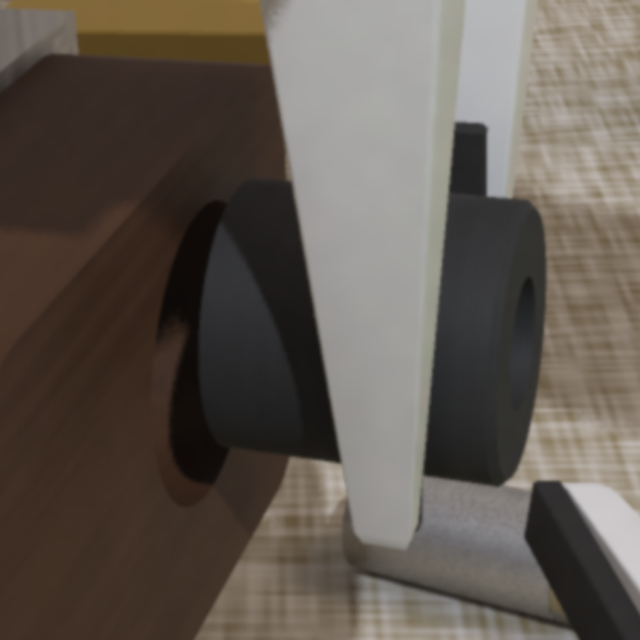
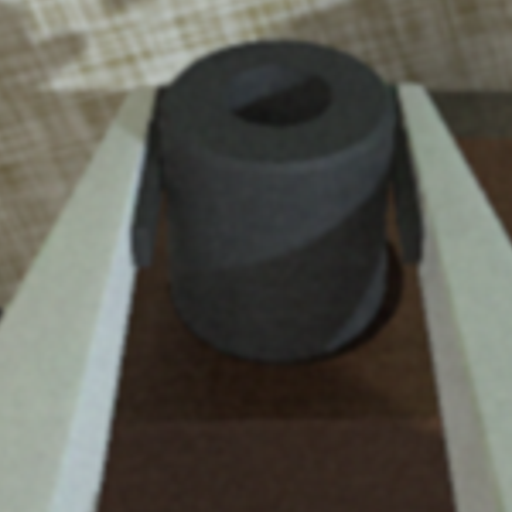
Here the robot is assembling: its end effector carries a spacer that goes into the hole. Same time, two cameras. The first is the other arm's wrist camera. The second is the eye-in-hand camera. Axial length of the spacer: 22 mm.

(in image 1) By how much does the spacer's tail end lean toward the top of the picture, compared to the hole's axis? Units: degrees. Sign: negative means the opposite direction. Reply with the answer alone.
0.0
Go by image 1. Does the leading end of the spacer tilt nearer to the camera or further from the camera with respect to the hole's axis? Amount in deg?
0.0 degrees
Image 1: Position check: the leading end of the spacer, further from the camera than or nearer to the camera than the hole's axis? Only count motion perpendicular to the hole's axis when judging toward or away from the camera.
nearer
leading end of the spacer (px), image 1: (243, 312)
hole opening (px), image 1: (205, 353)
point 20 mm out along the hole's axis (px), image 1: (450, 383)
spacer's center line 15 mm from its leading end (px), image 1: (428, 333)
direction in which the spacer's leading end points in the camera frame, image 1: [-0.89, -0.08, 0.44]
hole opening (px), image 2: (286, 272)
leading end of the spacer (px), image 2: (277, 274)
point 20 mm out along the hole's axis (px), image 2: (287, 118)
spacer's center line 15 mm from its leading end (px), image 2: (277, 156)
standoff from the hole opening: 3.1 mm
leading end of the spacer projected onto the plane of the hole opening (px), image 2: (277, 297)
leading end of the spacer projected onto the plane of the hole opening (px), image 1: (207, 308)
